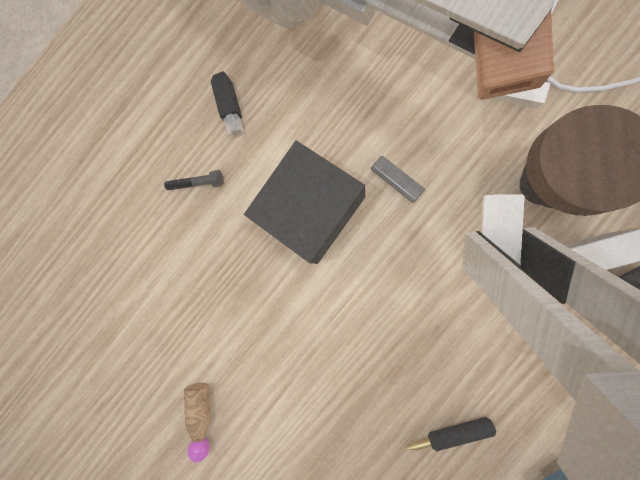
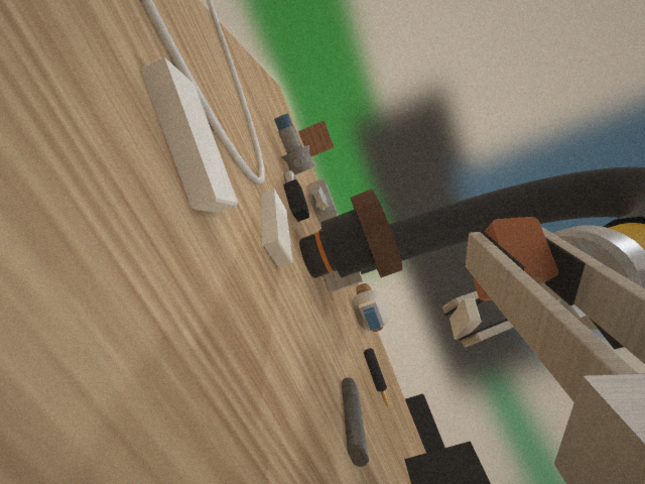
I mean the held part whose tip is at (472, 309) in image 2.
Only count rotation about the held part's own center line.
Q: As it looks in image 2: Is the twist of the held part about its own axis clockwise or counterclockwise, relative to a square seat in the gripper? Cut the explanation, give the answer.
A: clockwise
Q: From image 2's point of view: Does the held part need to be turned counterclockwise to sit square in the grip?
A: yes
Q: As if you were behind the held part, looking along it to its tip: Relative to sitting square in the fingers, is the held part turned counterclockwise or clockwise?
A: counterclockwise
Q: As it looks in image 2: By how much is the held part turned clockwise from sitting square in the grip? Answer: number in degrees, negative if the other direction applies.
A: 19
